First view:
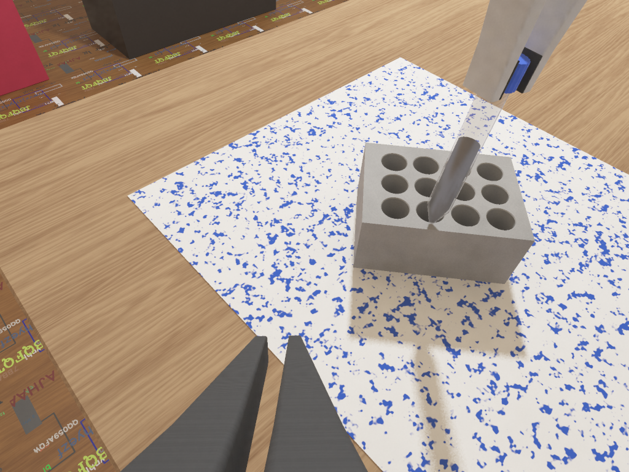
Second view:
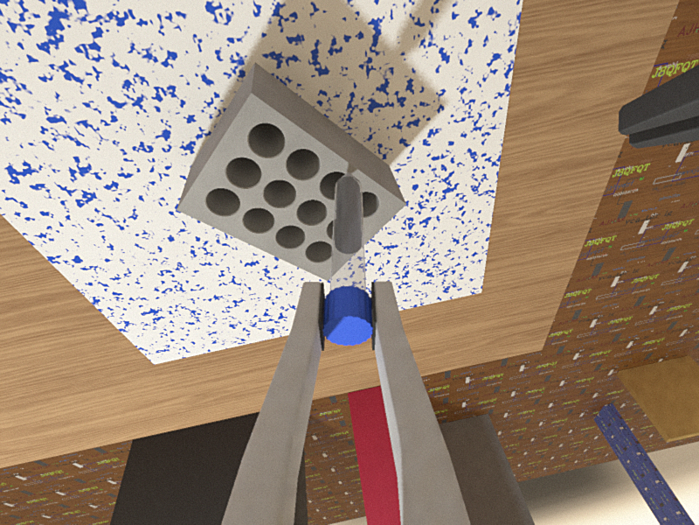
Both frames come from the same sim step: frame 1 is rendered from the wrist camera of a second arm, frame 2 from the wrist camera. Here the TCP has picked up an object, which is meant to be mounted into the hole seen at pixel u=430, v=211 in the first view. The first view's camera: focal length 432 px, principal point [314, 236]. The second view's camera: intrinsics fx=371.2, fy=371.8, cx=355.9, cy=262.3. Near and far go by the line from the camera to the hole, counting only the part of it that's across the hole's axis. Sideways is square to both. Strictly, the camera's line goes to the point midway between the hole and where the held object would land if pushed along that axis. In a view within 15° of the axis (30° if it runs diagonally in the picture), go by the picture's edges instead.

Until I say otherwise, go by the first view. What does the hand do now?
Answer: Tilt the object's tail end 4° left and 8° towards the camera, pivoting on its tip. Shift the object 2.7 mm left and 9.7 mm away from the camera. Then guide it straight in.
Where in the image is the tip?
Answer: [431, 221]
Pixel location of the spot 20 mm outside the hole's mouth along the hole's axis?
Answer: [439, 188]
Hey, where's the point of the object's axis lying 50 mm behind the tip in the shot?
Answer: [464, 153]
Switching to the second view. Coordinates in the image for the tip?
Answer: [348, 175]
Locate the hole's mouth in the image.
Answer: [335, 186]
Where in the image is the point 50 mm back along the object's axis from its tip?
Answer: [348, 234]
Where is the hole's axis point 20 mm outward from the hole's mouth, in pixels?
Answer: [340, 206]
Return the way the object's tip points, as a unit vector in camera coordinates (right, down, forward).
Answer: [-0.01, -0.70, 0.72]
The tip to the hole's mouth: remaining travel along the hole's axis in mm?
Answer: 1.8 mm
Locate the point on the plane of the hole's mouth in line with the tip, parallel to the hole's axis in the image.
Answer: [348, 173]
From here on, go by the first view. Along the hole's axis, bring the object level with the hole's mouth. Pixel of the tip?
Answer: [430, 223]
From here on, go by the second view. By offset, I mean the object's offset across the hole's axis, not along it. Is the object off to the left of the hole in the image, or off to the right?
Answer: It's off to the right.
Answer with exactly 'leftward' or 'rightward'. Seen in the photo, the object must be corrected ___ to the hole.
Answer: leftward
